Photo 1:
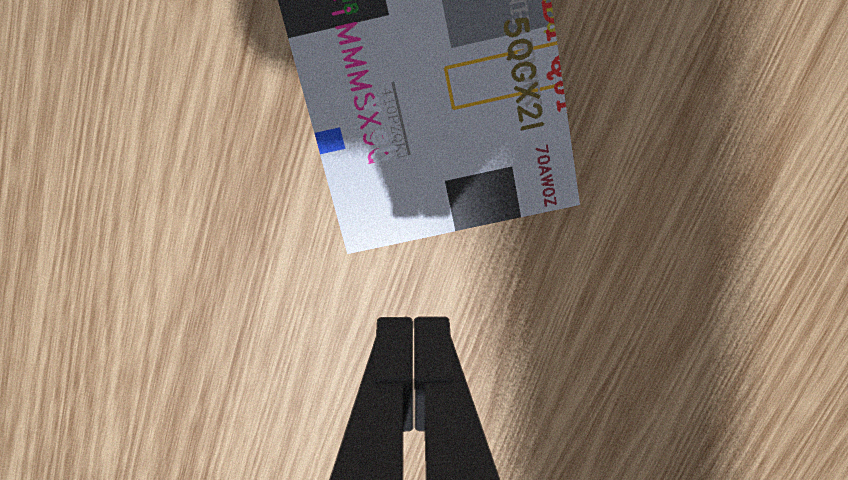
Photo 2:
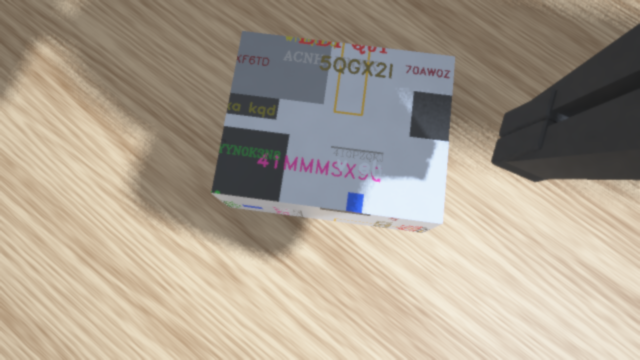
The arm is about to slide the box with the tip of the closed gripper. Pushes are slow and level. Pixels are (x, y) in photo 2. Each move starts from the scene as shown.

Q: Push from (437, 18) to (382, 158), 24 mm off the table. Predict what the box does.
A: It slides, and turns clockwise by about 40° (seen from above).

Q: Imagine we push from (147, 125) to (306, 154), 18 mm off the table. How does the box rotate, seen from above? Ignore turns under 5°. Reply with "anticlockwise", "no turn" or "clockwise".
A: anticlockwise

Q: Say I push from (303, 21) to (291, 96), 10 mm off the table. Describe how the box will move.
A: It slides, and turns counterclockwise by about 15° (seen from above).

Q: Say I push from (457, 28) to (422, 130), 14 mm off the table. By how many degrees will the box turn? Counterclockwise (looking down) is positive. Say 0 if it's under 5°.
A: -27

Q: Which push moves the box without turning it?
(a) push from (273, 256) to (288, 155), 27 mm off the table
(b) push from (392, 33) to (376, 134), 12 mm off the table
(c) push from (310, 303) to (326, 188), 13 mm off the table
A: (c)

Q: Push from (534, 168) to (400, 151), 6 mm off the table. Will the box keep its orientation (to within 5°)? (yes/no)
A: yes
